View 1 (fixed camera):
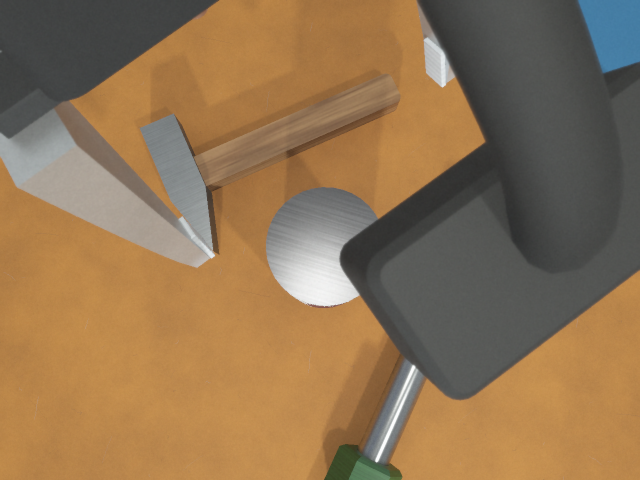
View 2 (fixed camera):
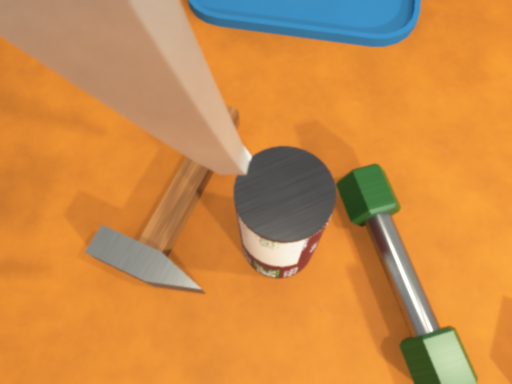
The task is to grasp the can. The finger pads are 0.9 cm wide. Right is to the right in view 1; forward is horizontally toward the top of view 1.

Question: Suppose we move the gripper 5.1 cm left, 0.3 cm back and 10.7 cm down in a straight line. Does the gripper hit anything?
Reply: No.
